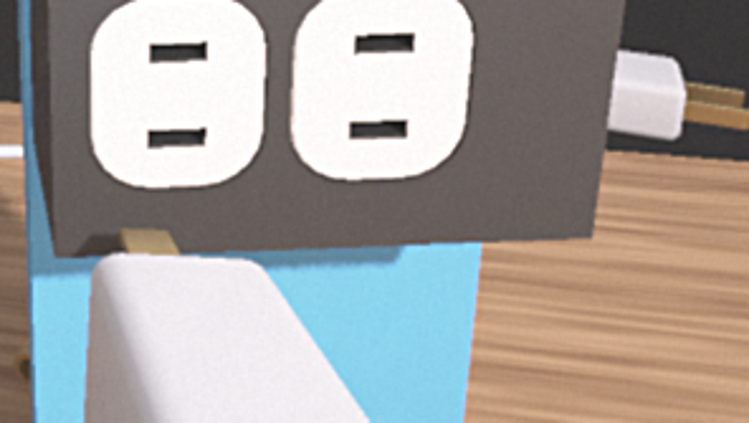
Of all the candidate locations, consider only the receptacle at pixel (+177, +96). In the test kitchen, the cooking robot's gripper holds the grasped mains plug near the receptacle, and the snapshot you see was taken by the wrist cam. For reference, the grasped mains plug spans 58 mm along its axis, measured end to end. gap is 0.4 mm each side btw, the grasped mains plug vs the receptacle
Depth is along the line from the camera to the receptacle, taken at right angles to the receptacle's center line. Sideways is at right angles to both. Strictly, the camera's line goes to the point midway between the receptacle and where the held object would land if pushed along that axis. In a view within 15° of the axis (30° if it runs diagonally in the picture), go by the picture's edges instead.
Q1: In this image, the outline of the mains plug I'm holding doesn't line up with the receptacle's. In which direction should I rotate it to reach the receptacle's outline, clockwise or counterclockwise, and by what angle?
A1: Counterclockwise, 5.5°.
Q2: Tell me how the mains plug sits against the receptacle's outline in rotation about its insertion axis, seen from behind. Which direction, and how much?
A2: Clockwise, 5.5 degrees
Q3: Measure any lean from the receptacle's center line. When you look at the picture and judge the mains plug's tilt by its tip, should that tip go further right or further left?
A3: The tip should go further right.
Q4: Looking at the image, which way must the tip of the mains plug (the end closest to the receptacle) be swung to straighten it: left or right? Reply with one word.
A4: right
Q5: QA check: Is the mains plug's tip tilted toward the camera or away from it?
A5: The tip is tilted 13.4° away from the camera.
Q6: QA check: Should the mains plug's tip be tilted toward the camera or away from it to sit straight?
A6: The tip should be tilted 13.4° toward the camera.
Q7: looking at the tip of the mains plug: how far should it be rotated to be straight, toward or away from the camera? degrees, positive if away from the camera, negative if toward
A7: -13.4°
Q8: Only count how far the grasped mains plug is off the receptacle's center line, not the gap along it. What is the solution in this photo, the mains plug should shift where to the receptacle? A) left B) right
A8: B
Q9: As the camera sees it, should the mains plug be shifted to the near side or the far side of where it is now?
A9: the near side
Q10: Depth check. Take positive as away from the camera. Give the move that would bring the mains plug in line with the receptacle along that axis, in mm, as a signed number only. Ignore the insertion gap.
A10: -21
